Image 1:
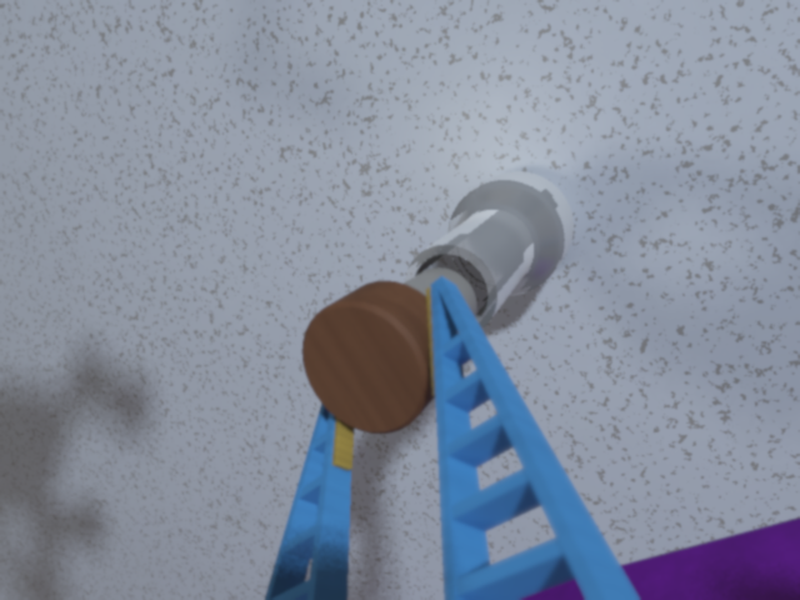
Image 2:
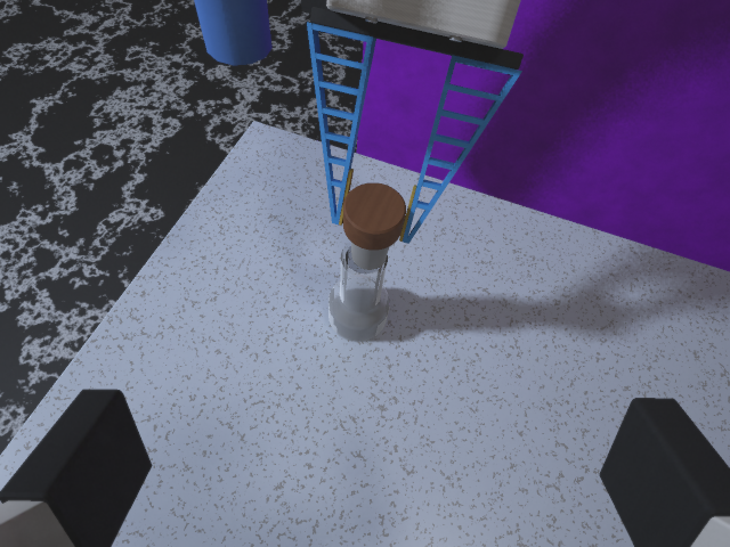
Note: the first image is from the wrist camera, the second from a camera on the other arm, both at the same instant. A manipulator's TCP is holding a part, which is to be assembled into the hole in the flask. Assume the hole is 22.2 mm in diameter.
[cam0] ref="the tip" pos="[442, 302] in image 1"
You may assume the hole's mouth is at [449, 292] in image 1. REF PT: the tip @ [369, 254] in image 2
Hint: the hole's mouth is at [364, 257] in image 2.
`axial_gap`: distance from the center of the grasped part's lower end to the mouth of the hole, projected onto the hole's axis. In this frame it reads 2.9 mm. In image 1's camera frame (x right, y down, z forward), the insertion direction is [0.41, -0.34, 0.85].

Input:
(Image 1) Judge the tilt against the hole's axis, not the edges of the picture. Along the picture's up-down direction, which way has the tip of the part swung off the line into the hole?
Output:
Downward
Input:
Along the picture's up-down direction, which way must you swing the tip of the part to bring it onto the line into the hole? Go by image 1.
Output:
Upward
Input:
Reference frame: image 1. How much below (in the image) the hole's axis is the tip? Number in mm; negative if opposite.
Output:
2.3
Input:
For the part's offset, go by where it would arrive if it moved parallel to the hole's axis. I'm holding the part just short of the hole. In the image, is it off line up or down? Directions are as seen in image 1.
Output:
down
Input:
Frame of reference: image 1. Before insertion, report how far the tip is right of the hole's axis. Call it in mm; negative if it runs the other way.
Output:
-1.0
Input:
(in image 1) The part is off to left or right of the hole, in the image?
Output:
Left
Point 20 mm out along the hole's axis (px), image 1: [422, 318]
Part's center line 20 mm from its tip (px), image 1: [412, 327]
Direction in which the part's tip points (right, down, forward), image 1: [0.44, -0.31, 0.84]
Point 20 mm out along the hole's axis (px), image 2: [366, 237]
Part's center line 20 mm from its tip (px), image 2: [371, 235]
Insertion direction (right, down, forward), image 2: [-0.06, 0.50, 0.86]
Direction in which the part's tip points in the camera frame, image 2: [-0.05, 0.46, 0.88]
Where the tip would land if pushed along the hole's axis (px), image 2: [368, 257]
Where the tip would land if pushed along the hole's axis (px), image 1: [445, 299]
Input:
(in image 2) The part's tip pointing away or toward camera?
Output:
away
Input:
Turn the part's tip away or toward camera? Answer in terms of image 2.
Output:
toward
